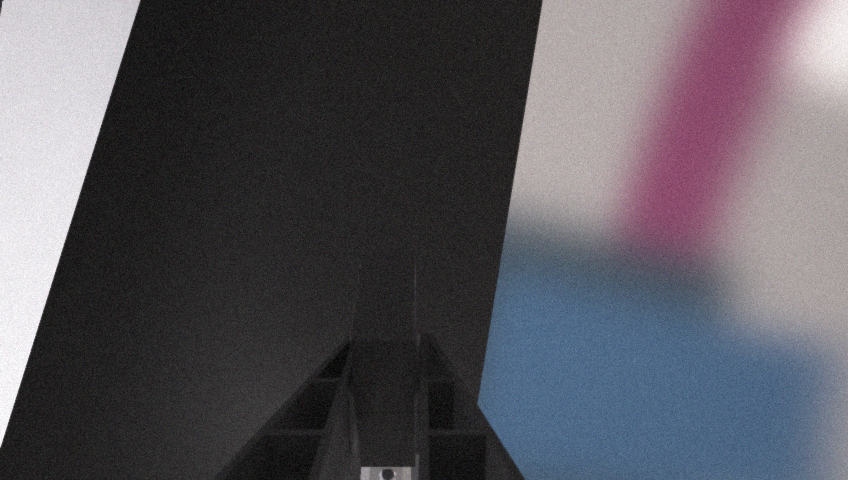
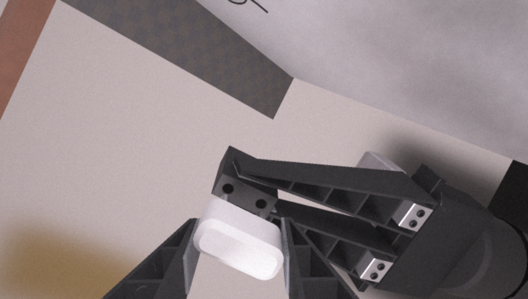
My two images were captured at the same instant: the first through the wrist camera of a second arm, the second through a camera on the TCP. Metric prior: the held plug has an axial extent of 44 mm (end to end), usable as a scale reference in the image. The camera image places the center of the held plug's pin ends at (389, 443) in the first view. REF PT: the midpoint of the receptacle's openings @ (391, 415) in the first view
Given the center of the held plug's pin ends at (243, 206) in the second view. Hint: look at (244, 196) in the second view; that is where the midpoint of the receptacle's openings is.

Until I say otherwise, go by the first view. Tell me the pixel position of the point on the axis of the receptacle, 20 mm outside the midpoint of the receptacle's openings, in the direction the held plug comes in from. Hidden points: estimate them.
(393, 462)

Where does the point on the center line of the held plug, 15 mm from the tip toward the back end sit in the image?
(386, 475)

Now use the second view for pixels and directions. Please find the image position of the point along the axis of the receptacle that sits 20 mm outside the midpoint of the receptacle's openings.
(242, 216)

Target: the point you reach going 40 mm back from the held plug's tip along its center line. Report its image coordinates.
(238, 248)

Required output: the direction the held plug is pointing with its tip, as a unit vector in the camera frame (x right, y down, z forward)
[-0.01, -0.26, 0.97]

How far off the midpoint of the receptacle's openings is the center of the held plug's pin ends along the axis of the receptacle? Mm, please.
12 mm

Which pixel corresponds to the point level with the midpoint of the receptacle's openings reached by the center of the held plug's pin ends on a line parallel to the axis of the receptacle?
(244, 194)

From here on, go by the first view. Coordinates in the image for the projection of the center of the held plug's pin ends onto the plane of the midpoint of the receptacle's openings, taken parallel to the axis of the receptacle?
(387, 413)

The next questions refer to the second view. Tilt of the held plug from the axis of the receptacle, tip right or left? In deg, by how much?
0°

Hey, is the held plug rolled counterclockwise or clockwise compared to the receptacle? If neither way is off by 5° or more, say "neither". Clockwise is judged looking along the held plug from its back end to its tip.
neither

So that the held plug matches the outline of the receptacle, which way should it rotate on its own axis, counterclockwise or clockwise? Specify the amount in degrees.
Counterclockwise, 1°

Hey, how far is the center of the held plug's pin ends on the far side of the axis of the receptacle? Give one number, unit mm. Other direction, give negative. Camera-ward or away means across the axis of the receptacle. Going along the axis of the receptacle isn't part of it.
-1

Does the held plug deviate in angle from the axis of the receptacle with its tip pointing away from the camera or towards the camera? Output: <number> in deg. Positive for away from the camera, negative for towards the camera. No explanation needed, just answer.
5

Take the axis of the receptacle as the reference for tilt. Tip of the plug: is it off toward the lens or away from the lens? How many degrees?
Away from the lens, 5°

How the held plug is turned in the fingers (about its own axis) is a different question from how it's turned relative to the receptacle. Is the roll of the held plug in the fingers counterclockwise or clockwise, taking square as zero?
Clockwise

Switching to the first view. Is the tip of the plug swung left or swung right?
It's swung right.

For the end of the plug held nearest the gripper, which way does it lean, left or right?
left
